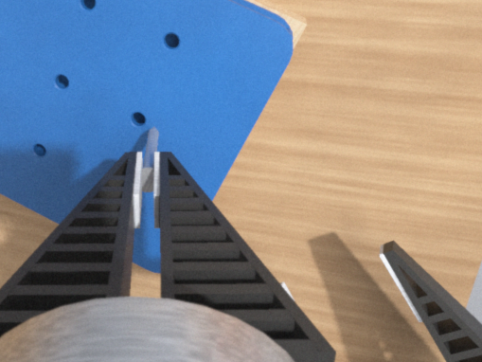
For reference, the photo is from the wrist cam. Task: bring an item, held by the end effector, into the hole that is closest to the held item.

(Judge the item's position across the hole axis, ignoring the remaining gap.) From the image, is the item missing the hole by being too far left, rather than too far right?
No
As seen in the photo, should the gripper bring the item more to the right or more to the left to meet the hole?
It should bring it more to the left.
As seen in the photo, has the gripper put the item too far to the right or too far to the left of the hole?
It has put it too far to the right.
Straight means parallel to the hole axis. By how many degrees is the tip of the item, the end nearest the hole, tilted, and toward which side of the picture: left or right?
12° to the left
